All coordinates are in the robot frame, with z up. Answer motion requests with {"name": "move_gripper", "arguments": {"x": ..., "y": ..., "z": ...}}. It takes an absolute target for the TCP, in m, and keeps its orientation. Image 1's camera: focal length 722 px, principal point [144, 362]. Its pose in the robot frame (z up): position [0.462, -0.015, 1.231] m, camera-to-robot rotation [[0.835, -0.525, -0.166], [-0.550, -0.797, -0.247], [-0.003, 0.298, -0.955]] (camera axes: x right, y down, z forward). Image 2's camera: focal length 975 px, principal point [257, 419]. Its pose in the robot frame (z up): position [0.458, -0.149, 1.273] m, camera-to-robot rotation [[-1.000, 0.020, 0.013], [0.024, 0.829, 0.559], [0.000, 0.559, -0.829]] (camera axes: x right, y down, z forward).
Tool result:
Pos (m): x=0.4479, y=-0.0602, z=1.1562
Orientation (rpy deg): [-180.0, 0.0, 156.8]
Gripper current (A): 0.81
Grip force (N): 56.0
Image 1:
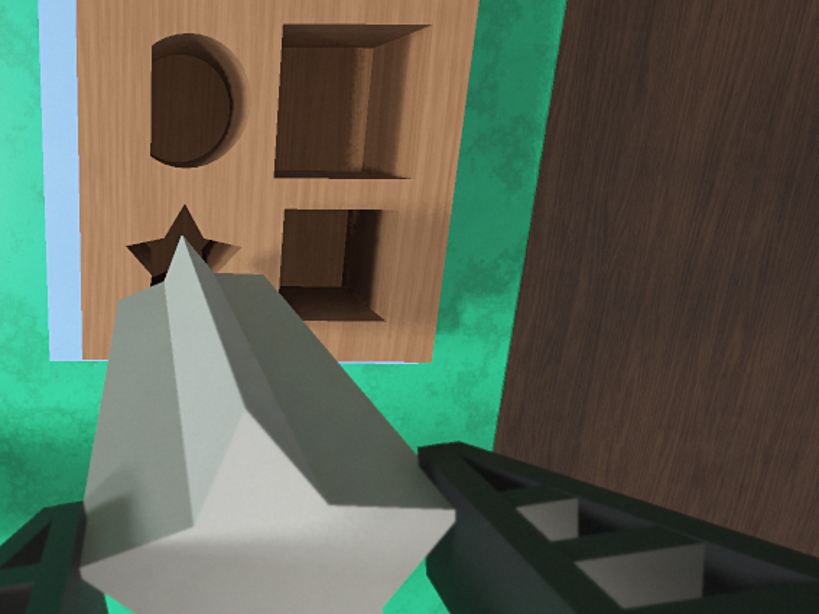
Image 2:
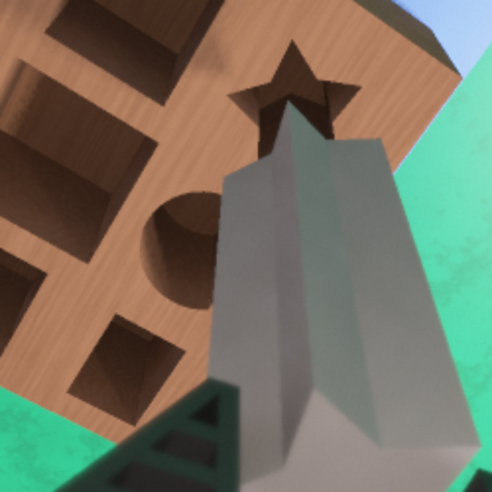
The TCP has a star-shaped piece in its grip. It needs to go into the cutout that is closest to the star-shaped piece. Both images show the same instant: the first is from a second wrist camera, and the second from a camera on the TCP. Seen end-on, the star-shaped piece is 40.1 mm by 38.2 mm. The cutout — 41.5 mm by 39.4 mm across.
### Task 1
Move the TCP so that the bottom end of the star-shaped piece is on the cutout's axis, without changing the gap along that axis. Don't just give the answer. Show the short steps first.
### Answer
Now at x=0.4479, y=-0.0602, z=1.1562
Move by x=0.0010, y=0.0014, z=0.0000
x: 0.4479 + 0.0010 = 0.4489
y: -0.0602 + 0.0014 = -0.0588
z: 1.1562 + 0.0000 = 1.1562
Final answer: {"name": "move_gripper", "arguments": {"x": 0.4489, "y": -0.0588, "z": 1.1562}}

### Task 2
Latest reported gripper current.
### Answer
0.81 A
